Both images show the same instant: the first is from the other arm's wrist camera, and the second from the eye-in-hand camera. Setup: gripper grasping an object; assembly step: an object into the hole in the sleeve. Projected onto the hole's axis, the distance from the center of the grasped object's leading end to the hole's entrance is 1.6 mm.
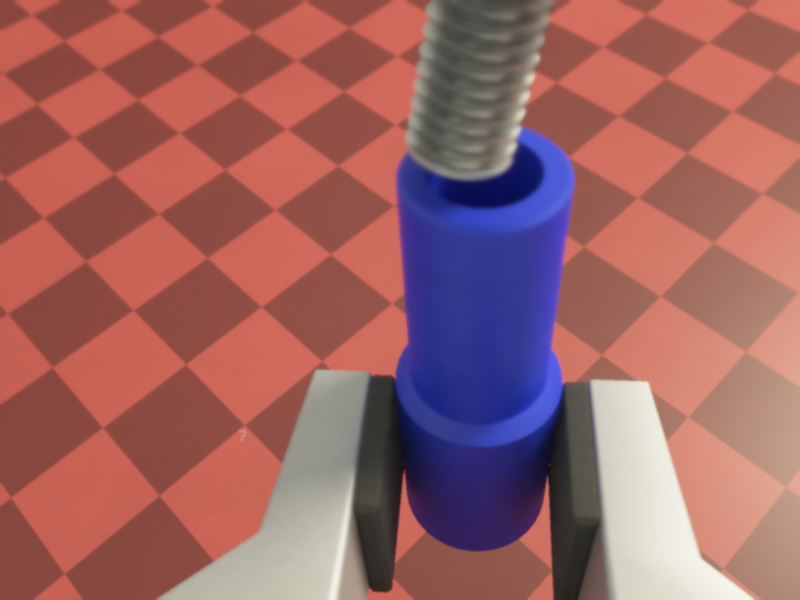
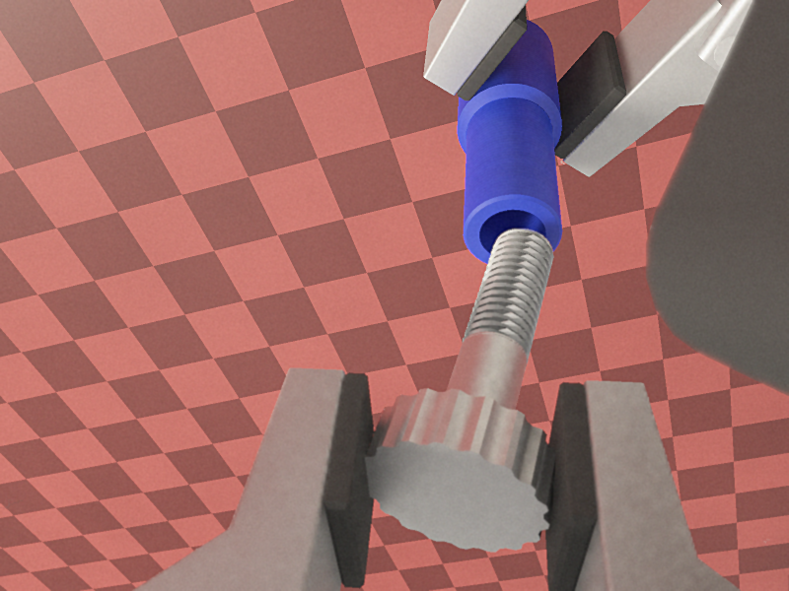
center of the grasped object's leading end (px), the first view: (458, 151)
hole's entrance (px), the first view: (484, 170)
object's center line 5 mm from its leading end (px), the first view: (471, 87)
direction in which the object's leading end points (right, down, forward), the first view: [-0.14, 0.74, 0.66]
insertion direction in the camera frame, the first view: [0.05, 0.68, 0.74]
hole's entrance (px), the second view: (512, 235)
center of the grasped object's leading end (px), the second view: (524, 250)
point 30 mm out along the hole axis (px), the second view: (518, 423)
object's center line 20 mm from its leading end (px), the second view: (491, 363)
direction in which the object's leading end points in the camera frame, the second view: [0.30, -0.69, 0.66]
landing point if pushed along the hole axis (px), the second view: (523, 241)
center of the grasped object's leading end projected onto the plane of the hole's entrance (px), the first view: (458, 169)

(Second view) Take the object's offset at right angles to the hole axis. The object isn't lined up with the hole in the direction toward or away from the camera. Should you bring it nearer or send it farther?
Nearer

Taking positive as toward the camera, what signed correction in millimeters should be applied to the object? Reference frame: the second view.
+1.3 mm

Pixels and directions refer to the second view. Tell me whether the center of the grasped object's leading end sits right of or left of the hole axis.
right

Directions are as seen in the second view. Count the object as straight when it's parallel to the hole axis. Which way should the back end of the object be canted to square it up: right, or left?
It should be canted right.

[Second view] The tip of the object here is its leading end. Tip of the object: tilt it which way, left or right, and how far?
12° to the left

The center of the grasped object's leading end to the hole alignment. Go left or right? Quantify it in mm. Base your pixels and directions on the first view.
1.9 mm right
